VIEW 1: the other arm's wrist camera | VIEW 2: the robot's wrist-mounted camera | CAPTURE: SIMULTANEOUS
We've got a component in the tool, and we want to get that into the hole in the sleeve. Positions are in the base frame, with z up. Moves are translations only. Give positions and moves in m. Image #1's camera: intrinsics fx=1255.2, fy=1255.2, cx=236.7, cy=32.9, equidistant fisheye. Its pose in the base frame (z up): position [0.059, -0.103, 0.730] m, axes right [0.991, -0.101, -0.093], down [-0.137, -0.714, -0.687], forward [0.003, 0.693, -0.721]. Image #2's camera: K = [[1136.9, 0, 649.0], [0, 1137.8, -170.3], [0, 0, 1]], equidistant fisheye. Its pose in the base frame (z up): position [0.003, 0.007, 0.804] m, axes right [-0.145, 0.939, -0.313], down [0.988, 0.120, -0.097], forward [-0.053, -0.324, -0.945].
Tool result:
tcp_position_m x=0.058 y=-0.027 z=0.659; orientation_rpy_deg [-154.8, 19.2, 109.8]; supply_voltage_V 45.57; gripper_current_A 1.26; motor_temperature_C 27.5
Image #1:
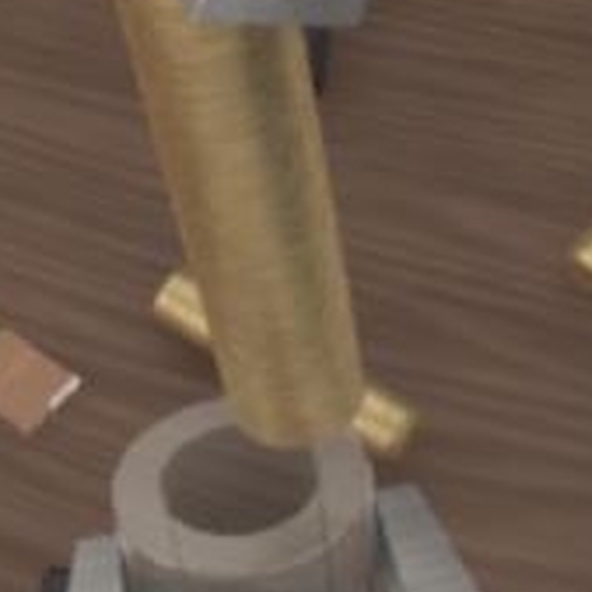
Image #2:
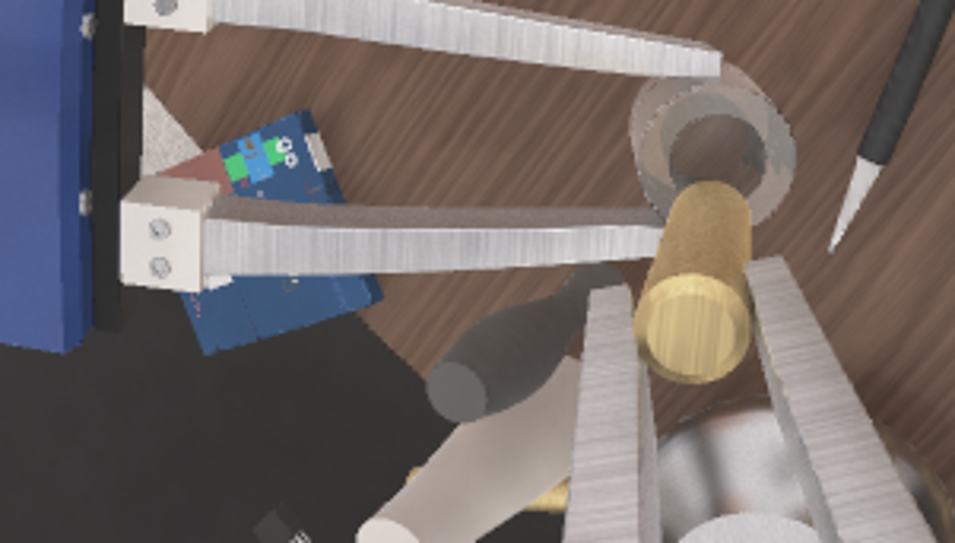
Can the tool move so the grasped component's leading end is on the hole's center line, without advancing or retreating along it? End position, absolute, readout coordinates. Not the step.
x=0.050 y=-0.025 z=0.658
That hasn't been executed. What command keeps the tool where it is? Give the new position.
x=0.058 y=-0.027 z=0.659
